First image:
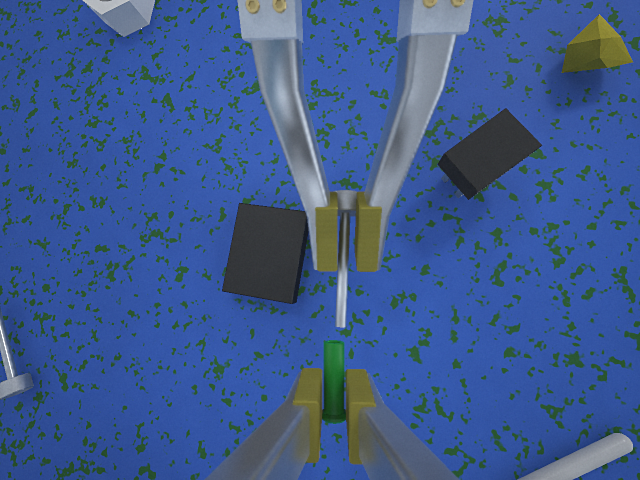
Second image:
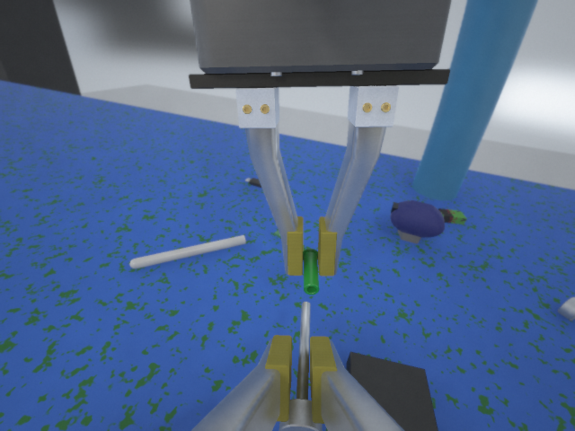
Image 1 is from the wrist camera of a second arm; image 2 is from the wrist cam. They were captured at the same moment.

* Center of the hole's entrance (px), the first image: (334, 341)
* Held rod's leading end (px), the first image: (340, 326)
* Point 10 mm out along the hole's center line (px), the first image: (334, 318)
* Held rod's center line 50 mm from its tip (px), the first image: (345, 219)
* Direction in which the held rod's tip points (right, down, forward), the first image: [-0.05, 0.99, -0.12]
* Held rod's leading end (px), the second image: (306, 304)
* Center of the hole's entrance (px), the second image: (311, 290)
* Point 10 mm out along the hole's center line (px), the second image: (311, 303)
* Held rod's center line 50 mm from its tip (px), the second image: (301, 400)
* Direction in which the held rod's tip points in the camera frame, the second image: [0.09, -0.52, 0.85]
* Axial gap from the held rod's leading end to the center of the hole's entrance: 6 mm
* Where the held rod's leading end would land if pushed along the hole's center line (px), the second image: (306, 296)
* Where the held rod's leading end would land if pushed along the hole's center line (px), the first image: (340, 339)
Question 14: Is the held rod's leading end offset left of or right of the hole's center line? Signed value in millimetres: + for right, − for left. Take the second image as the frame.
-3
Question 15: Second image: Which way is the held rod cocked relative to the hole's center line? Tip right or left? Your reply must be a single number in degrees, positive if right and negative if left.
+3
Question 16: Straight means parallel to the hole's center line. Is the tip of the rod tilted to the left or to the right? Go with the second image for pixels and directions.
The tip is tilted to the right.
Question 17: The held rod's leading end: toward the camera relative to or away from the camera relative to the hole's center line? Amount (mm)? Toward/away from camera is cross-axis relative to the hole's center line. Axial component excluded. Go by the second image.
Away, 6 mm
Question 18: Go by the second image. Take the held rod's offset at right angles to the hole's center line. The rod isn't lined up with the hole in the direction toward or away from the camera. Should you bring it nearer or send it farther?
Nearer
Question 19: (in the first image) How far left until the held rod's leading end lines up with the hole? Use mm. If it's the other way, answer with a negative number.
+3
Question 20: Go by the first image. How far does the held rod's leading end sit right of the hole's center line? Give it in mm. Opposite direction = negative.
+3
